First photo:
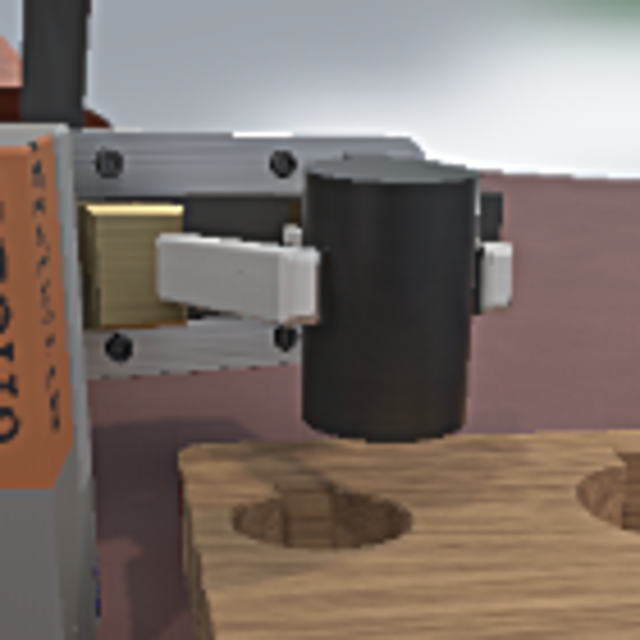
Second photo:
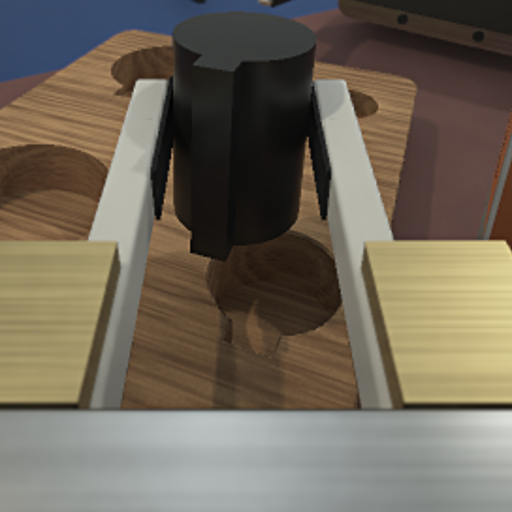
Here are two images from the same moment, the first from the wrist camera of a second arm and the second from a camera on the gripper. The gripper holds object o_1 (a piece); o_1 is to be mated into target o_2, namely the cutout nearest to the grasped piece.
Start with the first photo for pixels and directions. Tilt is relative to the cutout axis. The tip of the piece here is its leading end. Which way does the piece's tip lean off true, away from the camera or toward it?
Away
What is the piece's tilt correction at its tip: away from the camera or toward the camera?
The tip needs 2° toward the camera.
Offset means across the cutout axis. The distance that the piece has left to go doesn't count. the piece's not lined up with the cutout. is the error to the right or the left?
to the right
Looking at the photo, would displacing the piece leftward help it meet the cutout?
Yes
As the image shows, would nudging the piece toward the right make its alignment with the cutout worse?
Yes
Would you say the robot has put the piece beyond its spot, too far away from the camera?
Yes
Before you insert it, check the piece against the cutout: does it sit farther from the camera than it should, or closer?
Farther
